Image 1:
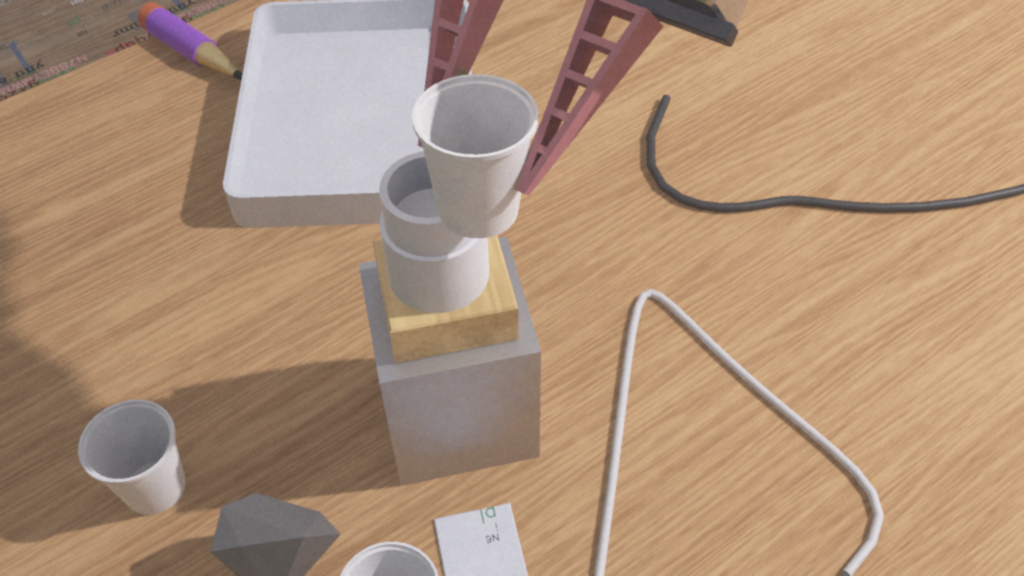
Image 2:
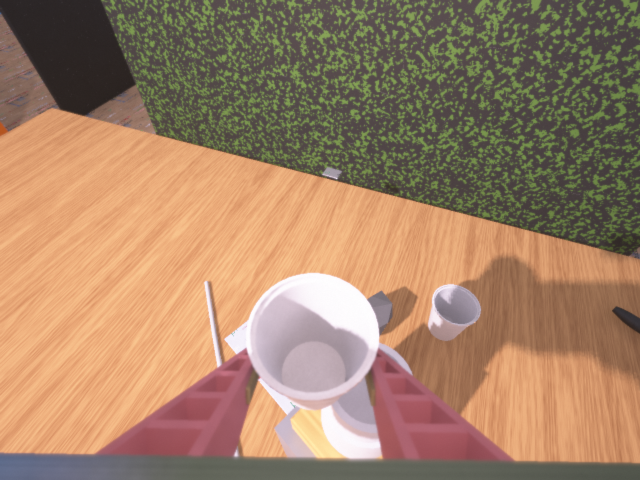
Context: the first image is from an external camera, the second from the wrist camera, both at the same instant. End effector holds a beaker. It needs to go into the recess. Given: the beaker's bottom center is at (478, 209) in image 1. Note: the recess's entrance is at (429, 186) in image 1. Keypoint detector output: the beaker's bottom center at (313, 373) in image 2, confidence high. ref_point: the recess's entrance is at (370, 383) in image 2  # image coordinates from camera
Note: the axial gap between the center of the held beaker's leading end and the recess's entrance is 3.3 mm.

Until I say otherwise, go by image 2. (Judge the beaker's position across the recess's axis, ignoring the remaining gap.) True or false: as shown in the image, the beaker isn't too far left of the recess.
False

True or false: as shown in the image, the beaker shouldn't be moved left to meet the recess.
True

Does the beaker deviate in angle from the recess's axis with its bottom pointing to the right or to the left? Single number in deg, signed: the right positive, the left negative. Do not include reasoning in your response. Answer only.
-1.1

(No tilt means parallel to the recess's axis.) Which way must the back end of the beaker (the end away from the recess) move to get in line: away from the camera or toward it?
Away from the camera

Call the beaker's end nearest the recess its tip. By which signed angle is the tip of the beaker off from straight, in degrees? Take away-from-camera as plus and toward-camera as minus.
+2.5°

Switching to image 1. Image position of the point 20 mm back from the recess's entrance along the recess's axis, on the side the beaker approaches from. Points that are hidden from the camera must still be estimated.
(425, 147)

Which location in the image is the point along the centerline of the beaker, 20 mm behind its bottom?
(477, 169)

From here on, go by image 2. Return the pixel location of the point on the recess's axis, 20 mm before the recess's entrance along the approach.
(376, 365)

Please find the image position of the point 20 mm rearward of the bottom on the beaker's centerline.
(313, 356)

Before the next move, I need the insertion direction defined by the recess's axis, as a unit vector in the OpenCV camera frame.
[0.00, 0.65, 0.76]

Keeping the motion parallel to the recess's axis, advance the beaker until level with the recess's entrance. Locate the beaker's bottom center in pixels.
(313, 375)

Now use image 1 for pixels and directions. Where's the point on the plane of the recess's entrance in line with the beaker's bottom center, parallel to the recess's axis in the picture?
(478, 215)
